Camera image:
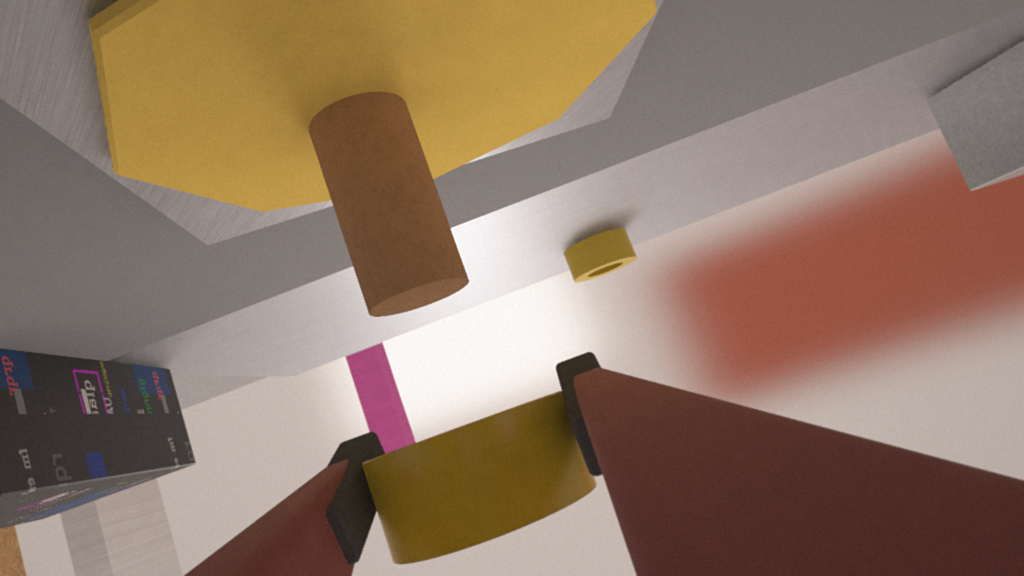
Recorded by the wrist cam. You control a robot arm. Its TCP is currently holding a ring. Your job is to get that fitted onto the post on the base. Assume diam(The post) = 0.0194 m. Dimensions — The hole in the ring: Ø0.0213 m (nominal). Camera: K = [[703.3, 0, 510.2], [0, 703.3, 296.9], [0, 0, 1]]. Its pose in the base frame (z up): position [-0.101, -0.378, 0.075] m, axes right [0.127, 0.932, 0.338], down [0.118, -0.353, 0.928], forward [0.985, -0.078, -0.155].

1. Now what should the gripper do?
It's lined up and straight, so push it straight on.
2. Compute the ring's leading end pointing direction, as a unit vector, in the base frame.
[0.00, 0.00, -1.00]
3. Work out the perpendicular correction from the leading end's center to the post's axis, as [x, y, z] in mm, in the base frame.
[0.0, 0.0, 0.0]
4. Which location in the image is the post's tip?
(419, 297)
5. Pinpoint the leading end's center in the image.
(463, 426)
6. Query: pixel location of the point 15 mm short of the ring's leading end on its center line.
(491, 507)
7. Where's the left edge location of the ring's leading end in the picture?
(363, 462)
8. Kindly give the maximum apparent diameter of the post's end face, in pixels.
106 px
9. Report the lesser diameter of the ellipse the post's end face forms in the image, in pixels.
21 px
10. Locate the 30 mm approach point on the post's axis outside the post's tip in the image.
(473, 454)
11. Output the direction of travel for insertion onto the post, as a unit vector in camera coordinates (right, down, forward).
[-0.34, -0.93, 0.15]
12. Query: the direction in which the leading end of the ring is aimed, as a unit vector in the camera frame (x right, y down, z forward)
[-0.34, -0.93, 0.15]
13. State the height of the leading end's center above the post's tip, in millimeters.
24.8 mm
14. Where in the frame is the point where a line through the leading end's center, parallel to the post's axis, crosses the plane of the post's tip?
(419, 297)
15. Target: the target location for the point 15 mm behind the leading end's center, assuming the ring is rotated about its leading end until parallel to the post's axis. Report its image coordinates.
(491, 507)
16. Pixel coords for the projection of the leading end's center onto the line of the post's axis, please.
(463, 426)
